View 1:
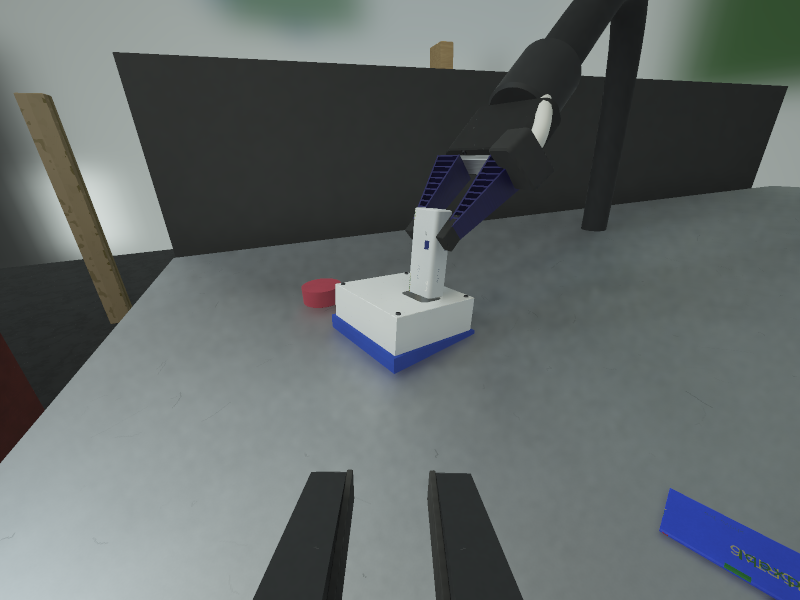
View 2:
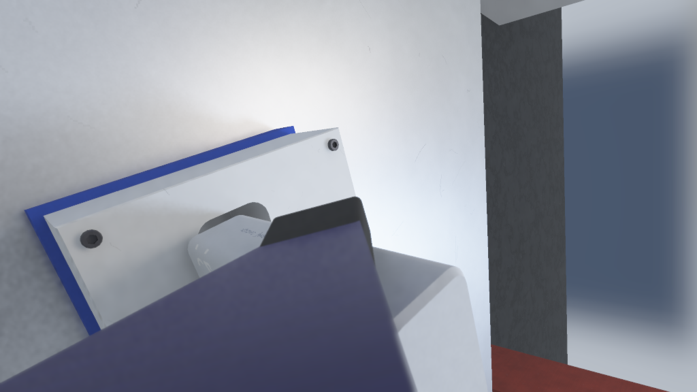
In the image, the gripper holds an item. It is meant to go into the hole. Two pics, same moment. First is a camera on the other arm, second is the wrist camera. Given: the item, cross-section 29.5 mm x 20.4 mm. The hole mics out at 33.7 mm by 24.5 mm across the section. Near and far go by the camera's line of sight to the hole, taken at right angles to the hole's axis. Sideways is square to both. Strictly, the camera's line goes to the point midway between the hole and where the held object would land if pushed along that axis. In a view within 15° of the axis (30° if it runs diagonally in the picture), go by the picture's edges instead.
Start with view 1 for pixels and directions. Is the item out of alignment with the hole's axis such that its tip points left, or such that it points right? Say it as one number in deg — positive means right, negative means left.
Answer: -1
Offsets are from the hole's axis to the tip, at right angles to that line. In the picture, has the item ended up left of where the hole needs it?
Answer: No
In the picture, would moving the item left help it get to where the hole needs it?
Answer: Yes
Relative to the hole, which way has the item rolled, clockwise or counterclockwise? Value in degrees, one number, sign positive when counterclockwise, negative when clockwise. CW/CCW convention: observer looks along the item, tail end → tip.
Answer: +2
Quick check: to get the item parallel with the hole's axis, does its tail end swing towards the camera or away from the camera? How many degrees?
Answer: Towards, 2°
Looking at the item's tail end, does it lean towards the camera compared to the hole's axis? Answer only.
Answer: No
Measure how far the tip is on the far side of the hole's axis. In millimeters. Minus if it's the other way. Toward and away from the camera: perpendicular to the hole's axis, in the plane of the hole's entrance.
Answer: +4
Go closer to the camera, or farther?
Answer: Closer.
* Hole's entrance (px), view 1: (420, 295)
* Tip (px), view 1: (425, 294)
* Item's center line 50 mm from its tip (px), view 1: (430, 241)
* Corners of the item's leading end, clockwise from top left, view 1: (408, 291), (422, 289), (442, 296), (428, 299)
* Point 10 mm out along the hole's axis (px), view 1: (421, 285)
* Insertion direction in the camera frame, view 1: [-0.05, 0.94, 0.33]
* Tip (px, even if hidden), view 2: (232, 267)
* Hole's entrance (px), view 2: (247, 259)
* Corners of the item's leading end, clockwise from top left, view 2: (187, 242), (243, 215), (271, 288), (222, 320)
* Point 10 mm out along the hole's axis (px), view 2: (262, 265)
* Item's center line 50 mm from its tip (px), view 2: (333, 317)
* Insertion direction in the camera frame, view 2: [-0.67, -0.04, 0.74]
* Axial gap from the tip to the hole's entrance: 1 mm
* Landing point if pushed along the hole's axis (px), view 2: (231, 267)
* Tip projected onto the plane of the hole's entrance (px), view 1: (425, 294)
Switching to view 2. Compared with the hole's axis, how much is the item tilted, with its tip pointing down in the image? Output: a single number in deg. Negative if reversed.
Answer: -2
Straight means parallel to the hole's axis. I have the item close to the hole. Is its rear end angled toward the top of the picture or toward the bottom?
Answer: Bottom
